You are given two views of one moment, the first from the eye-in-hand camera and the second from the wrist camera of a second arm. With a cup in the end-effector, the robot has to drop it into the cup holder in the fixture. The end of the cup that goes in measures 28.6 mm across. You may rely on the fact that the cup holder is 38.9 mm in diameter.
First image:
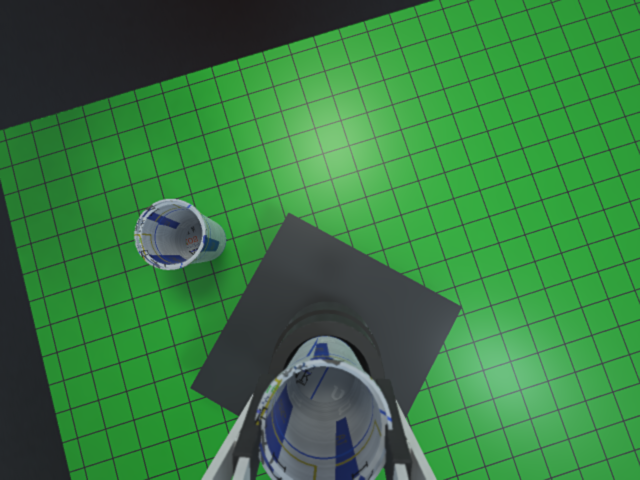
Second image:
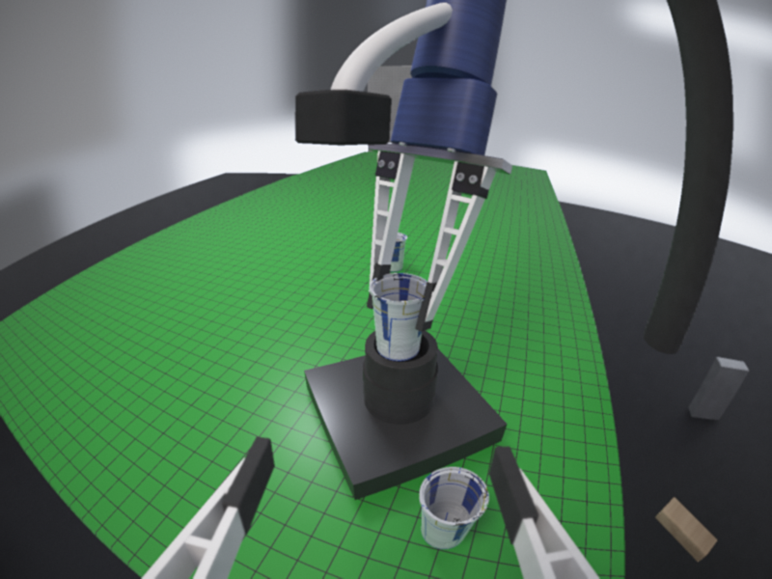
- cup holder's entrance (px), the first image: (326, 380)
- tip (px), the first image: (324, 369)
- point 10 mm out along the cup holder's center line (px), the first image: (326, 390)
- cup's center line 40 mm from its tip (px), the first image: (323, 416)
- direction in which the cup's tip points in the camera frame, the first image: [0.00, 0.07, 1.00]
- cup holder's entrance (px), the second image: (401, 344)
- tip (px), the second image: (398, 347)
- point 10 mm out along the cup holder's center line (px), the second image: (401, 332)
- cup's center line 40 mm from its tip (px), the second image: (399, 296)
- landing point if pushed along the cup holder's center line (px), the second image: (398, 347)
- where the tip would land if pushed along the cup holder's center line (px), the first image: (324, 369)

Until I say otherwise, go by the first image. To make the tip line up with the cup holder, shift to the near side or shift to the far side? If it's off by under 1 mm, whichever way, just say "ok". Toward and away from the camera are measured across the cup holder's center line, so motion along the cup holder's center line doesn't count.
far side

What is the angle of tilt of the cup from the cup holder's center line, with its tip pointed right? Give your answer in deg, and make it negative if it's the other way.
-0.3
